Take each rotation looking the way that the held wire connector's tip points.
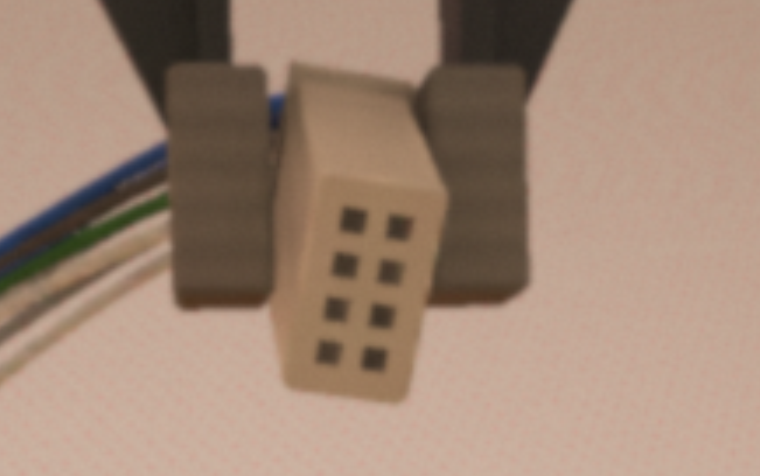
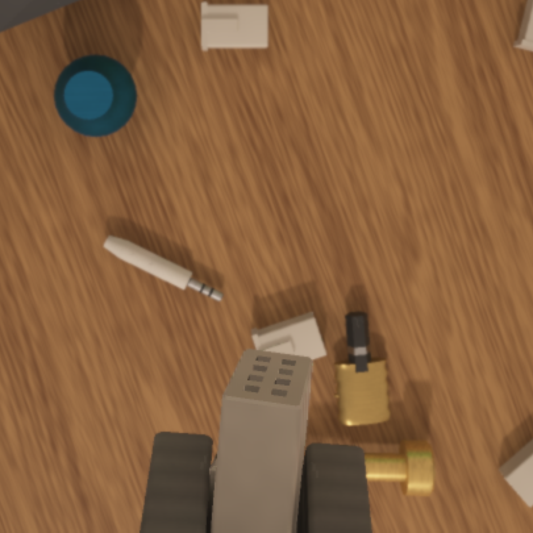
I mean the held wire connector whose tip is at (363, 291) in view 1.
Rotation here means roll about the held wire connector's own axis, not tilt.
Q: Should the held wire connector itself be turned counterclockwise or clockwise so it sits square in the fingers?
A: clockwise

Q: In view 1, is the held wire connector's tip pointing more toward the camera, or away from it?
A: toward
